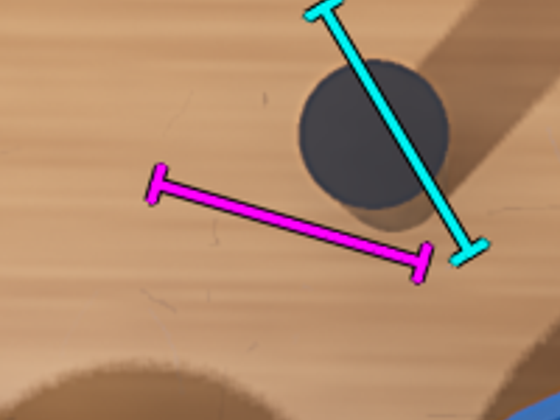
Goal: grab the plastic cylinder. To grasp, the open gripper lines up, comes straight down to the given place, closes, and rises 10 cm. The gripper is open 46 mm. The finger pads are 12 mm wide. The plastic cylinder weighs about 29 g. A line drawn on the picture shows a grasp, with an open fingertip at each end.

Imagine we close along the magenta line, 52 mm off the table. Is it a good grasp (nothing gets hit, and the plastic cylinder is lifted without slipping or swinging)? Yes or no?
No
